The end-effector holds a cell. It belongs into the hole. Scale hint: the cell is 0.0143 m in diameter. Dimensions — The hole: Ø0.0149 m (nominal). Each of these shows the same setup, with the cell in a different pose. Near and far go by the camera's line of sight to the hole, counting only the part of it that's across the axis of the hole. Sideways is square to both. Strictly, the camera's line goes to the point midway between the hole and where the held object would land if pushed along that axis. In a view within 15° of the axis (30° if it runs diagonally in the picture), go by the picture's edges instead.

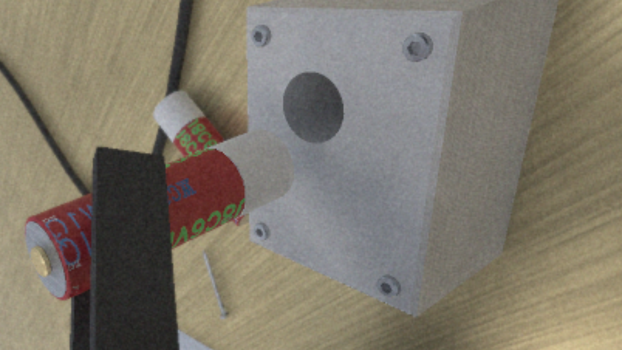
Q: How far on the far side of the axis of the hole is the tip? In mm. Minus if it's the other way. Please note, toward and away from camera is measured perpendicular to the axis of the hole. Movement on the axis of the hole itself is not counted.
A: +2.9
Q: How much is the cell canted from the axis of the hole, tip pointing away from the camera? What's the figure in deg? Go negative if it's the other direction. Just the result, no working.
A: 0
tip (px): (266, 164)
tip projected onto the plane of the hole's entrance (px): (313, 143)
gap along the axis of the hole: 14.3 mm

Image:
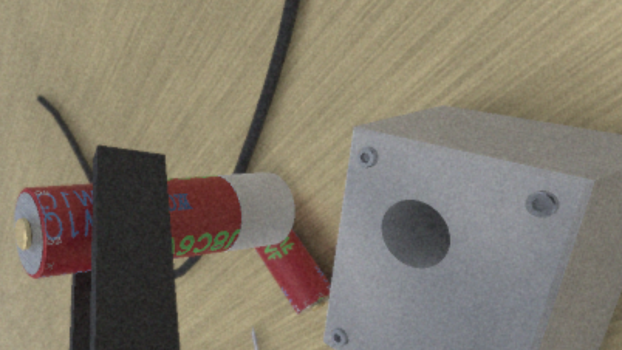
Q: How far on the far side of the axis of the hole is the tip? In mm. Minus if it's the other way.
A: +5.1
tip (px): (268, 208)
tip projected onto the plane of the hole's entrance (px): (366, 178)
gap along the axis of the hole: 29.9 mm

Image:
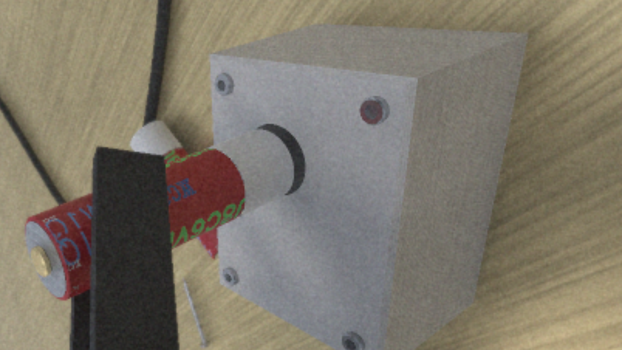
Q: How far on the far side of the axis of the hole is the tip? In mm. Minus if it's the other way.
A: 0.0
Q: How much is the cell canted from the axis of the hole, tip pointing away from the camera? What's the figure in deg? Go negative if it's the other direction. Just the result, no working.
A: 0
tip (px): (266, 164)
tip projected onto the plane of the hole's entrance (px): (274, 160)
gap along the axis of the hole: 2.5 mm

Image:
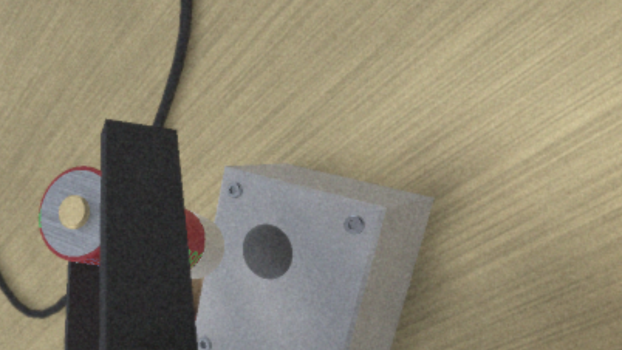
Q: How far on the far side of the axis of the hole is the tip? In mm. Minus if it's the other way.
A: -1.7
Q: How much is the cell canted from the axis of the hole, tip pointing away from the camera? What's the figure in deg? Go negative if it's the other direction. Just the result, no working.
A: +20
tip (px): (194, 247)
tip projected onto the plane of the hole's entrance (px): (267, 232)
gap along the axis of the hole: 31.7 mm

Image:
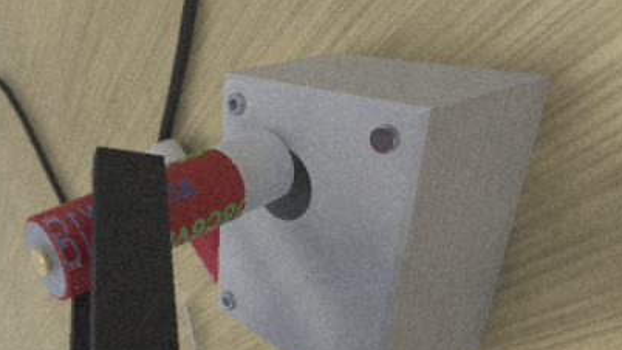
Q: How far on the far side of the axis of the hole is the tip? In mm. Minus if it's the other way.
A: +1.6
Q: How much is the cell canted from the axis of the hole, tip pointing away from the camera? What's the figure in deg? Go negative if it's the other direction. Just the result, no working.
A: +1
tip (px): (266, 164)
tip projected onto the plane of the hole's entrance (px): (269, 163)
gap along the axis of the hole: 0.8 mm

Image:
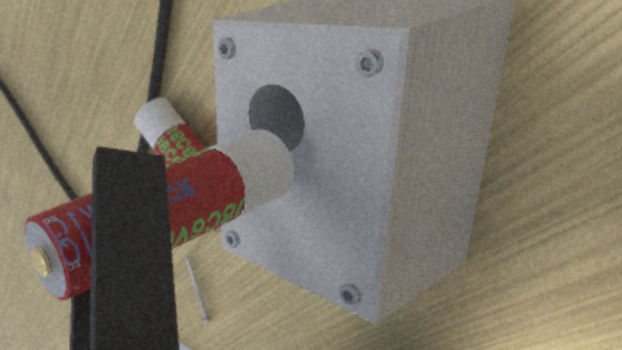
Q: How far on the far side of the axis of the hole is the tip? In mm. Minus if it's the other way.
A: -2.4
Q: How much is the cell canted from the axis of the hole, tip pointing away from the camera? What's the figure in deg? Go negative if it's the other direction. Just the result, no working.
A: 0
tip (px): (266, 164)
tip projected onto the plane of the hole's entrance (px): (297, 150)
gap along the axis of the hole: 9.2 mm

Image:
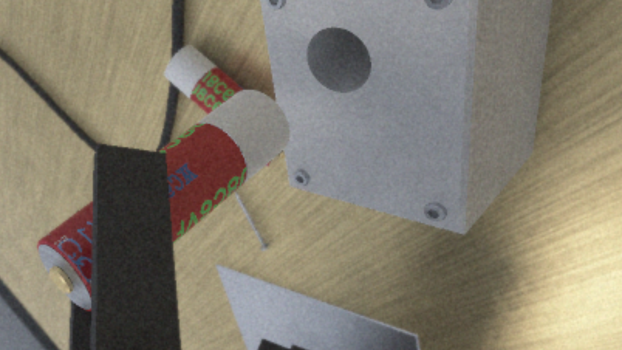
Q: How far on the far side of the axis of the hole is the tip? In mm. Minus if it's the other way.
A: +0.1
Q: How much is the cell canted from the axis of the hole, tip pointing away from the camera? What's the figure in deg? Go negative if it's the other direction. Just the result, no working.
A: 0
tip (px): (259, 122)
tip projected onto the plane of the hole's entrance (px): (336, 60)
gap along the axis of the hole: 26.5 mm

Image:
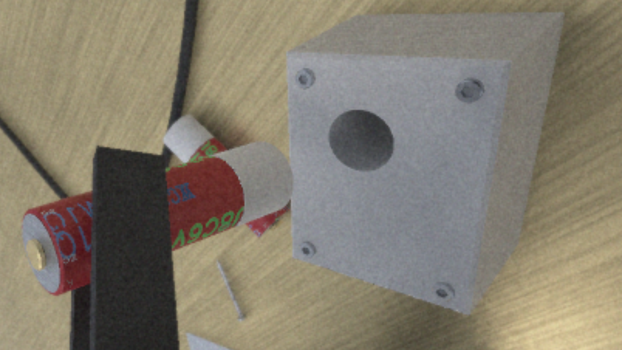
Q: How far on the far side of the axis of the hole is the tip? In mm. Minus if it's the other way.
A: +0.4
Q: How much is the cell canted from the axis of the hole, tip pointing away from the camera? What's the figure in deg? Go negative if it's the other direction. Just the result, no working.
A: -1
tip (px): (266, 176)
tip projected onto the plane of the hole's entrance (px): (341, 122)
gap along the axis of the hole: 30.3 mm
